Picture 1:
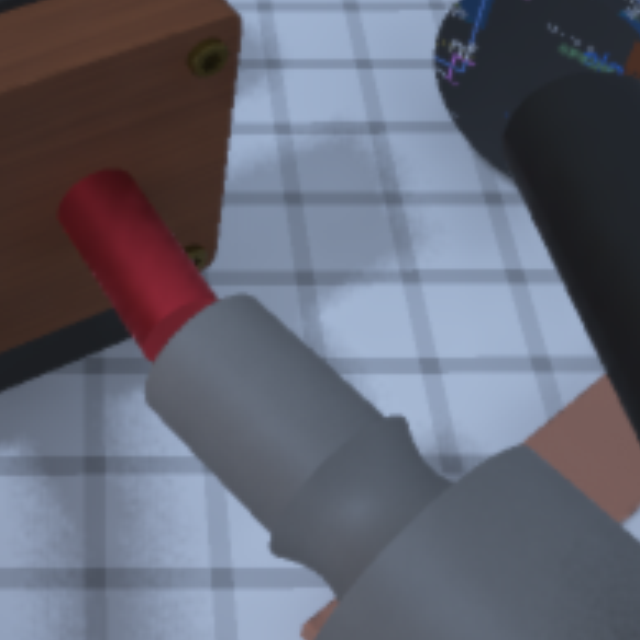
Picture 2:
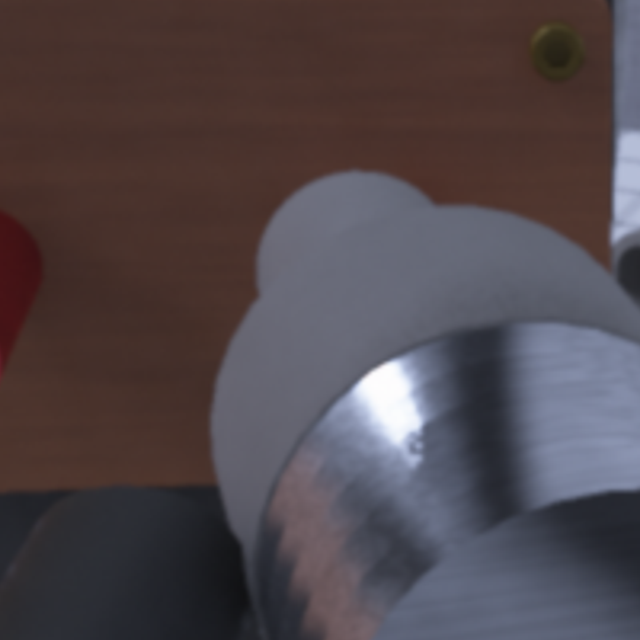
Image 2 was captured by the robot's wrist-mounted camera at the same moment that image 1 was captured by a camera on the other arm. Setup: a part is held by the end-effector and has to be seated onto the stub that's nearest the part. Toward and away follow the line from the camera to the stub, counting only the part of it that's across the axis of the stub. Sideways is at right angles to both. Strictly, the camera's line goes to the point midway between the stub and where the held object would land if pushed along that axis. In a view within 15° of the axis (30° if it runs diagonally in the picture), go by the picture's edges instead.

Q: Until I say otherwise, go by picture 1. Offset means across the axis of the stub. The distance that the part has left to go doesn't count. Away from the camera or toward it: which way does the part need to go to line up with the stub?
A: away
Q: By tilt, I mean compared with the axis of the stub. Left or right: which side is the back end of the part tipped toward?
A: Right
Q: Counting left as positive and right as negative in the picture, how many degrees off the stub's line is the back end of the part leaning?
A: -10.8°
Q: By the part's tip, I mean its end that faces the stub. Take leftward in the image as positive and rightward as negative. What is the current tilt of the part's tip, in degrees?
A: 10.8°
